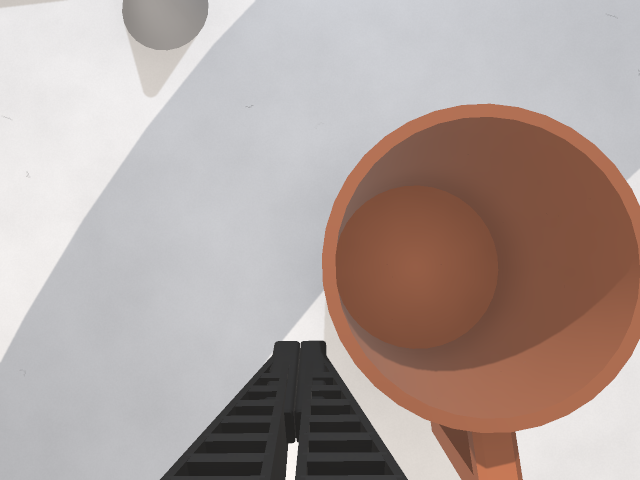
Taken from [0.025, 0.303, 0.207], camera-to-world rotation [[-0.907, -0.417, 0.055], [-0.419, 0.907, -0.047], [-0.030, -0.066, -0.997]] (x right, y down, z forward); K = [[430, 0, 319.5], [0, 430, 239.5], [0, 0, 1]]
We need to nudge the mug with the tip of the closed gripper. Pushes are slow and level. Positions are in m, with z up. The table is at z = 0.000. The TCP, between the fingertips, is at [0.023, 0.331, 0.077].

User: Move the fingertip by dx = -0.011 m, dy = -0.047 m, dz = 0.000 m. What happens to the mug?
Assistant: It slides, and turns clockwise by about 30° (seen from above).
